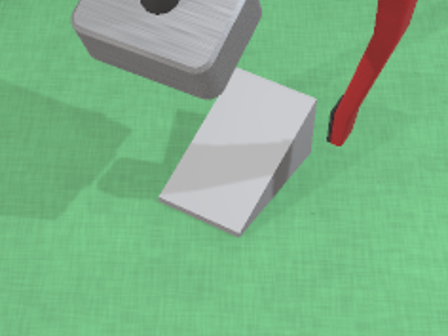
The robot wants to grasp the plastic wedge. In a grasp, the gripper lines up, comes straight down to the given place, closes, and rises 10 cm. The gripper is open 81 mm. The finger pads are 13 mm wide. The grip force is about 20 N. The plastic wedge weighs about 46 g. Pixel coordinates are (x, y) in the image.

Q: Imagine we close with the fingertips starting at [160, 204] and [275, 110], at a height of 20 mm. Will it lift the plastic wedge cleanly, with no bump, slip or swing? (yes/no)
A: no
